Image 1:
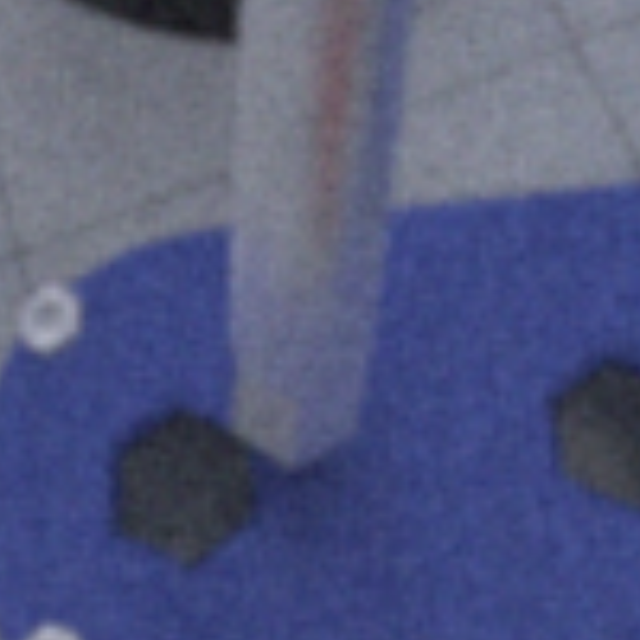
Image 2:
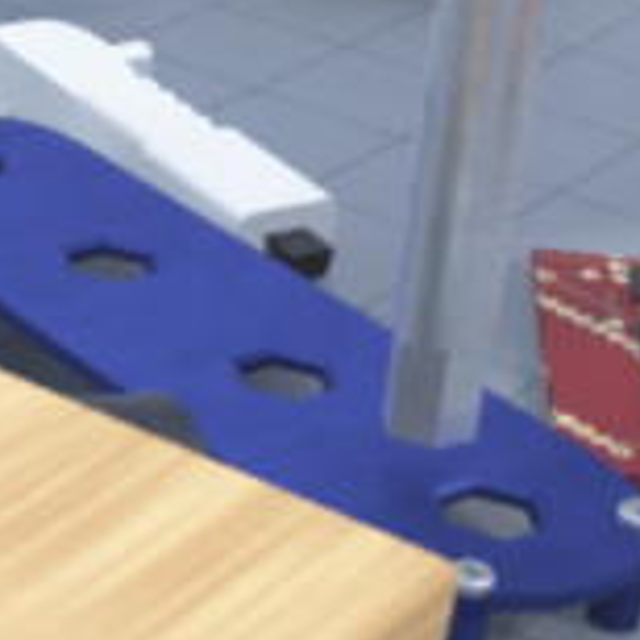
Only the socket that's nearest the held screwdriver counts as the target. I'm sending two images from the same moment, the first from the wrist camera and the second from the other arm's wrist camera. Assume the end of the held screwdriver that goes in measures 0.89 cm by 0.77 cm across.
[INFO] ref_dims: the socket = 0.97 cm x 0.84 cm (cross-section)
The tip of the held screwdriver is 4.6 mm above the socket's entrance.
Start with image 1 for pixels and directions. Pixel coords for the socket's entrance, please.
(185, 477)

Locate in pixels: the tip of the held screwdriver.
(295, 400)

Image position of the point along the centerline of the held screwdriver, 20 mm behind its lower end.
(309, 240)

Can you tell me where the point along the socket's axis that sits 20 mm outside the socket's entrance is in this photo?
(165, 330)

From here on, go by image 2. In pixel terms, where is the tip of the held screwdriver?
(427, 431)

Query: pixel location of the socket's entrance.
(490, 506)

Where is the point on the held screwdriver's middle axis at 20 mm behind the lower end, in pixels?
(458, 225)

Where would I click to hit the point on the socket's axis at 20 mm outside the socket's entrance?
(537, 308)

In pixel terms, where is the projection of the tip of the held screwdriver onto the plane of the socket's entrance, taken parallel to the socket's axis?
(418, 474)

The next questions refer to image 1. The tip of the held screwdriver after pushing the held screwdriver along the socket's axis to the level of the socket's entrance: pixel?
(297, 432)

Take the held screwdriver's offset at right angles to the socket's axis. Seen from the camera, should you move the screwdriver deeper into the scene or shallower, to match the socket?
Shallower

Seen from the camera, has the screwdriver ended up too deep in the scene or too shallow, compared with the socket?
Too deep

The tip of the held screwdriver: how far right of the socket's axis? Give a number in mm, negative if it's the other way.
7

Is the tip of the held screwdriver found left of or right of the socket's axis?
right

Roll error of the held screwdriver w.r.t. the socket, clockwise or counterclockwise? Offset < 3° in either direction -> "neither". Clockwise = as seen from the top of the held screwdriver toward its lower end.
clockwise

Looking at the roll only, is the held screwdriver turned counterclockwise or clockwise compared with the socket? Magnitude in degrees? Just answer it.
6° clockwise

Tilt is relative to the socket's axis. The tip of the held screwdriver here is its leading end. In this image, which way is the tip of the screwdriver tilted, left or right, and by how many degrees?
Left, 4 degrees

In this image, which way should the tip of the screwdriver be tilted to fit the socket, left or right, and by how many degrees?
Right, 4 degrees

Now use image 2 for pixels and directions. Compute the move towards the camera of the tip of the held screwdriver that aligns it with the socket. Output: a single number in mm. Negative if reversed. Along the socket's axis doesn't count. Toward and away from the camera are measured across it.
3
